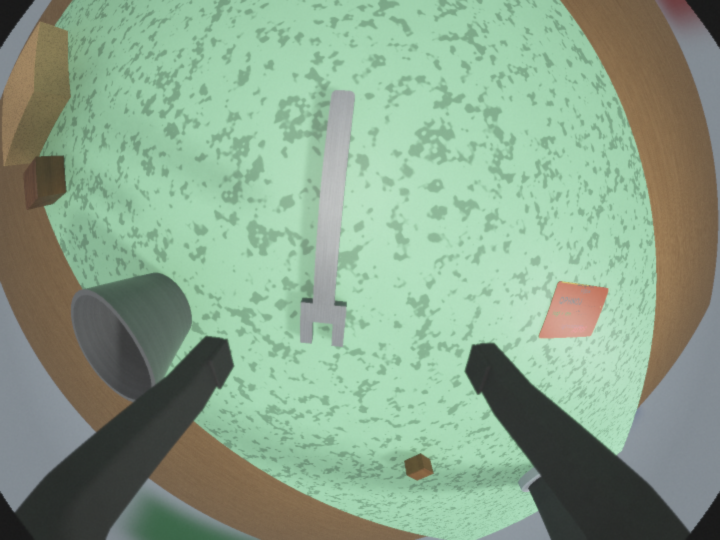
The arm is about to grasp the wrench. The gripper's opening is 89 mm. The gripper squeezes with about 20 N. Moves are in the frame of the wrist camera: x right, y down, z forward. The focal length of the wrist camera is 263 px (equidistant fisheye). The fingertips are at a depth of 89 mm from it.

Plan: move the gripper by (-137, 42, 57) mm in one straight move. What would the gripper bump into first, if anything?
The cup

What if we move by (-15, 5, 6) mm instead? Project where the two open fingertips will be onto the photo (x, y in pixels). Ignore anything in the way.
(209, 357) and (426, 368)

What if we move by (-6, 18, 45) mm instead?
(261, 358) and (423, 363)

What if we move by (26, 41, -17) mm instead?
(296, 477) and (525, 454)

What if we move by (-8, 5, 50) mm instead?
(260, 334) and (419, 339)

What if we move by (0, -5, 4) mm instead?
(235, 338) and (464, 343)

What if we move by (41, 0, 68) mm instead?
(347, 321) and (483, 320)

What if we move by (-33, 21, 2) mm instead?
(177, 385) and (379, 408)
